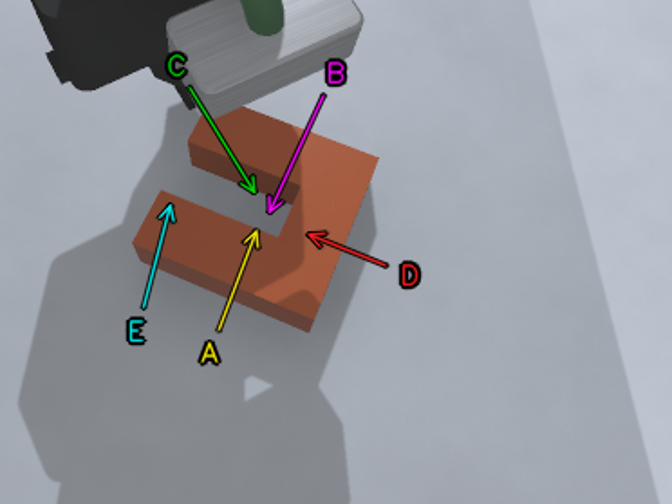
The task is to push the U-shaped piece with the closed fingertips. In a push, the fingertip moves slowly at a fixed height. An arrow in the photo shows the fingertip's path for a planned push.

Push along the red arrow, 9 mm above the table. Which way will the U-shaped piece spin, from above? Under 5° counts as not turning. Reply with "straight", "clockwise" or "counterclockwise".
straight
